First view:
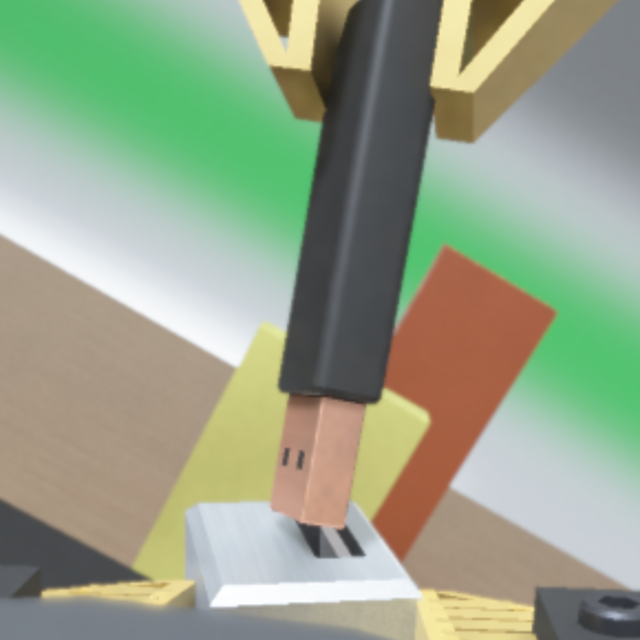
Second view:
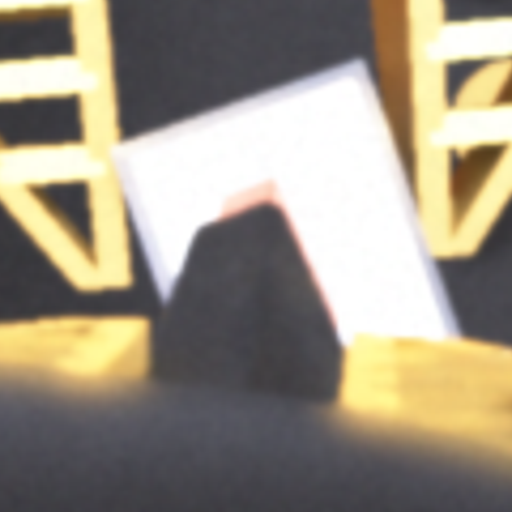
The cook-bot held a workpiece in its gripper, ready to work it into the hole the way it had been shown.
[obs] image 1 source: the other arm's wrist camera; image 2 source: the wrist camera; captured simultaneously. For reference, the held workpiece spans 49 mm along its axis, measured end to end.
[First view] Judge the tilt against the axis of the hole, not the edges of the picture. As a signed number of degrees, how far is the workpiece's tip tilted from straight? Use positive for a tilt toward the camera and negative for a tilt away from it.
+16°
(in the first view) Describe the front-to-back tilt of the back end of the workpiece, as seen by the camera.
Leaning away from the camera
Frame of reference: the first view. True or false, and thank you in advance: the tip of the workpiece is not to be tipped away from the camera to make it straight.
False
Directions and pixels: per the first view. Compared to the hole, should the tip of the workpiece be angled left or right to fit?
Right.
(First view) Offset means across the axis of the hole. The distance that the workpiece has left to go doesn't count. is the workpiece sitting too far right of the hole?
no
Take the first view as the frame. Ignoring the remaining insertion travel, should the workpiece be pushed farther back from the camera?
Yes.
